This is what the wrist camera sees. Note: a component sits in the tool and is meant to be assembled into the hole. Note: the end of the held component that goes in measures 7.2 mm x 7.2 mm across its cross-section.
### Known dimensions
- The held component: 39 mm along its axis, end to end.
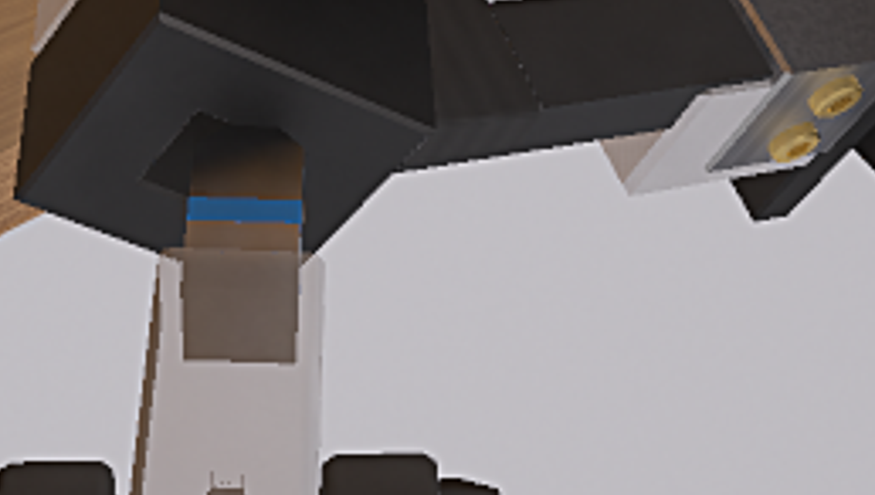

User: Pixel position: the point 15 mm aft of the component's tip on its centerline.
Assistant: [239, 314]

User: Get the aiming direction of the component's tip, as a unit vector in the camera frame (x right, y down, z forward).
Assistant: [0.05, -0.68, 0.73]

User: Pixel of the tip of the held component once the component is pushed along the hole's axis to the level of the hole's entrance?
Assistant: [252, 141]

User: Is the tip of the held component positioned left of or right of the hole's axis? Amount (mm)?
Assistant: 2 mm right

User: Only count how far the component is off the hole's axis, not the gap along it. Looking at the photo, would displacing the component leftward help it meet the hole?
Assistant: Yes

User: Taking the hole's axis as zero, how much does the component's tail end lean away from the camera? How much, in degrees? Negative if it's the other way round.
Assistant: -2

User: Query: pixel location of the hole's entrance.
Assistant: [220, 169]

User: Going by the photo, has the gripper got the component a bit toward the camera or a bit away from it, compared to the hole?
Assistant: A bit toward the camera, 3 mm.

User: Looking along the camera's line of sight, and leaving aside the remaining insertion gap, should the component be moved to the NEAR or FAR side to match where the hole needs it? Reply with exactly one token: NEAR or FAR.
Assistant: FAR

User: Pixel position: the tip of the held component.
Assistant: [252, 144]

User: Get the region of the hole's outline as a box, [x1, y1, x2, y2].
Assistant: [140, 114, 300, 221]

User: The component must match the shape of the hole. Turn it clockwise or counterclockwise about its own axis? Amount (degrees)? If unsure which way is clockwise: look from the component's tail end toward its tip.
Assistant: 31° clockwise

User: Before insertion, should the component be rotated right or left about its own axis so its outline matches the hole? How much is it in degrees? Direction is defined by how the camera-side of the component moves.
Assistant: 31° right

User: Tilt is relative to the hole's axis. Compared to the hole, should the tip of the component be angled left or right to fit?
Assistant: Left.

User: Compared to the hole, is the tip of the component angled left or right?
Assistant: Right.
